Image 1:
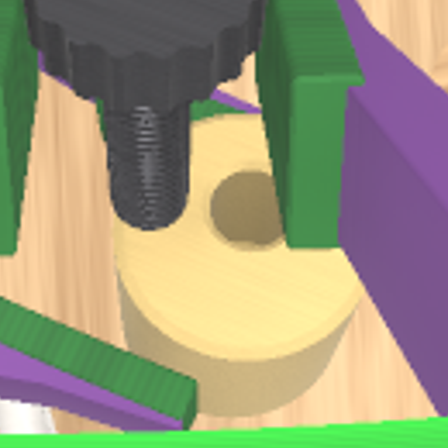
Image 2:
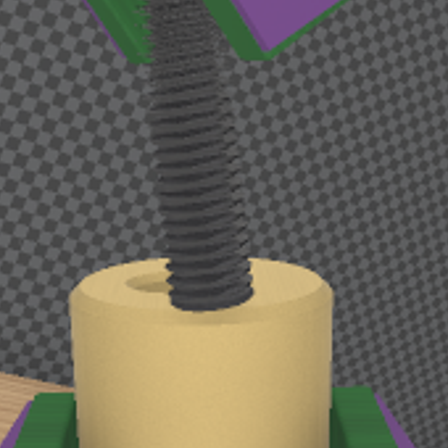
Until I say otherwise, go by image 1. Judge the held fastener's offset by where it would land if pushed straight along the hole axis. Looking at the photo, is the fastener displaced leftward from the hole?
Yes
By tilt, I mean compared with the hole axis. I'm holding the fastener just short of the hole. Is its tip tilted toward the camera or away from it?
Toward the camera.
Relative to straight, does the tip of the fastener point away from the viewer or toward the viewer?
toward
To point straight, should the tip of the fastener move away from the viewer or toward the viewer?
away
